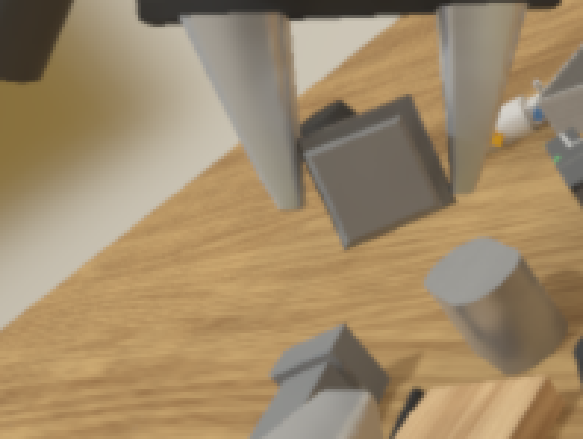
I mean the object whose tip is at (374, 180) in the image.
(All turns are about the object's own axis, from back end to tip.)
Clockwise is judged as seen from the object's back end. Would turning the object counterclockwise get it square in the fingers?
yes
